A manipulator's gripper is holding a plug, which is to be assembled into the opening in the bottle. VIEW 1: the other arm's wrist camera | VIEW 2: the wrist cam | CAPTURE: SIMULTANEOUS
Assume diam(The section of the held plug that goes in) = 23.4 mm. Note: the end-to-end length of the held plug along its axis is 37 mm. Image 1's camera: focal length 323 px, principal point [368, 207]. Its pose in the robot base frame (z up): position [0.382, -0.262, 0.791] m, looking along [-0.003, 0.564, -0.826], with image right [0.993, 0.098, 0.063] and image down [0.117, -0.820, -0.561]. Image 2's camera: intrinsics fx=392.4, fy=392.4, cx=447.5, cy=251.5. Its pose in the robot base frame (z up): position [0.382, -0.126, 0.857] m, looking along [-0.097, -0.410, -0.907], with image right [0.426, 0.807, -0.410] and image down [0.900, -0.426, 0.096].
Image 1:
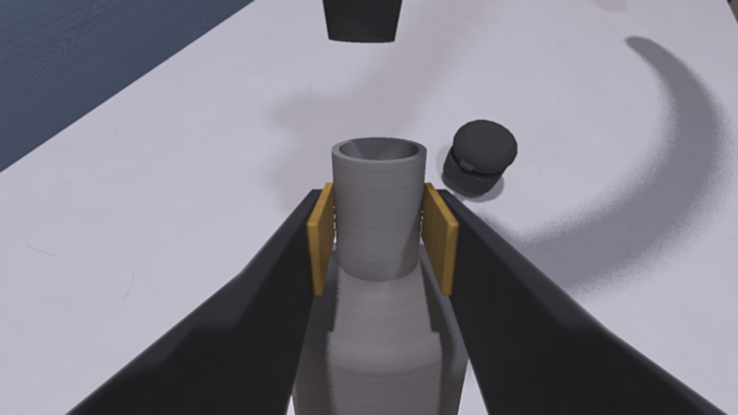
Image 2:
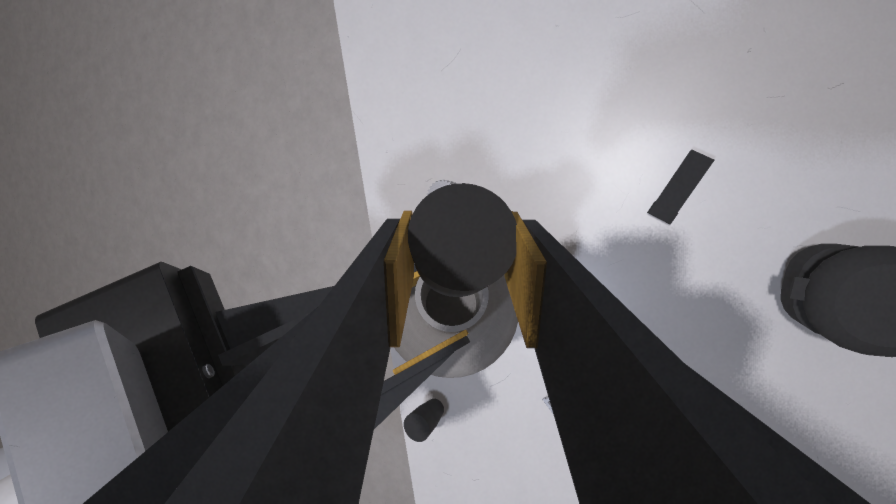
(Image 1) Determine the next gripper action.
Tilt the plug's back end 3 degrees to the near side, pivoting on its tip. Move the plug 5 mm right and 3 mm to the near side. Then guide it straight in.

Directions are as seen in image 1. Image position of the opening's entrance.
[379, 148]

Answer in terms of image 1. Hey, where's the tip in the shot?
[361, 40]

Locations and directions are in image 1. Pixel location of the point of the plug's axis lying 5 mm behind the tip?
[362, 18]

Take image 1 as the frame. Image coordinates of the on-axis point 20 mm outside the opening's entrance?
[379, 75]

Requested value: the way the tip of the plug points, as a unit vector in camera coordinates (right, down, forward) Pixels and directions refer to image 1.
[-0.03, 0.92, 0.39]

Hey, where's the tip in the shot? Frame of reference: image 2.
[452, 266]

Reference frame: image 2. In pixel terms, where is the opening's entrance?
[451, 294]

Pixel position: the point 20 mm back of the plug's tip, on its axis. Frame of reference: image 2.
[457, 252]

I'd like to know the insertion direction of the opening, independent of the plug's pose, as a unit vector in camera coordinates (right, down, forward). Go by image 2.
[0.00, 0.22, 0.98]

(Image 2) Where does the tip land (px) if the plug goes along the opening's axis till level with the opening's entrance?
[451, 279]

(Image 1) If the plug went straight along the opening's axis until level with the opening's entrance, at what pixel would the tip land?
[362, 146]

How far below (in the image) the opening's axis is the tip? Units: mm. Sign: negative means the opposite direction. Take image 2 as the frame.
-6
